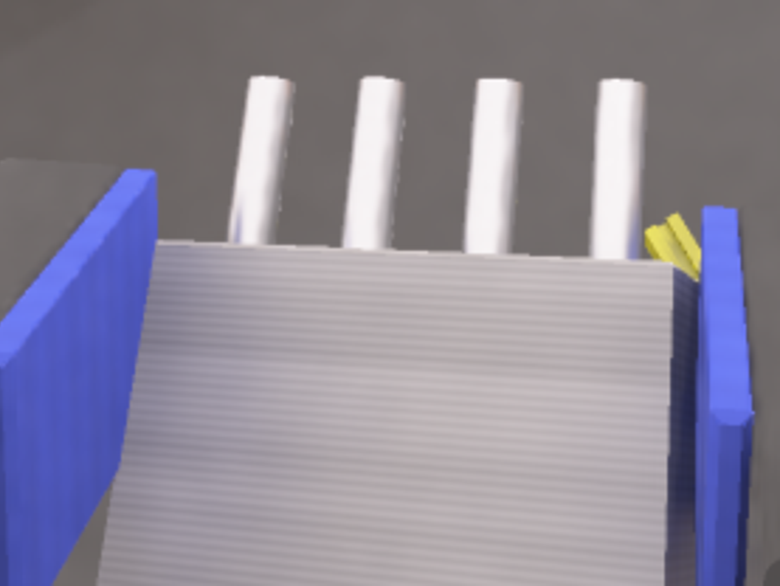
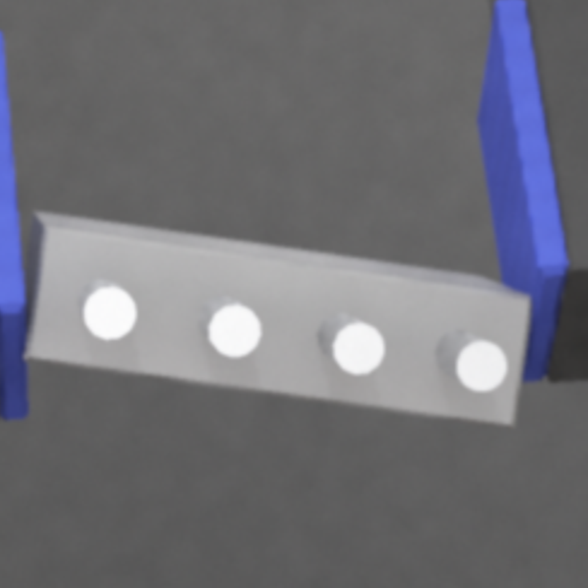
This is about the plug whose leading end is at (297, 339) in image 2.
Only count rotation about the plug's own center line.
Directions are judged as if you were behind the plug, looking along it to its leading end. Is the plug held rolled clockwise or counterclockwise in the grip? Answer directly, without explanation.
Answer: counterclockwise

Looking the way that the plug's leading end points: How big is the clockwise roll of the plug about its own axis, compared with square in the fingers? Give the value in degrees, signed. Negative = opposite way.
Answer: -12

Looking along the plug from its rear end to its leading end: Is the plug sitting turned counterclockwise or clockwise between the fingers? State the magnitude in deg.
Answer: counterclockwise, 12 deg
